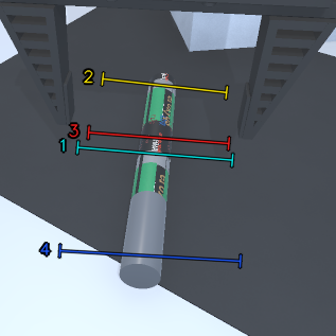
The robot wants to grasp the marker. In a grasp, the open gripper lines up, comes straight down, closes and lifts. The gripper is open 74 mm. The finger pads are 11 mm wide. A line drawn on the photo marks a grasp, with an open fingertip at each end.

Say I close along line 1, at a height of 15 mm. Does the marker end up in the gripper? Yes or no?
No
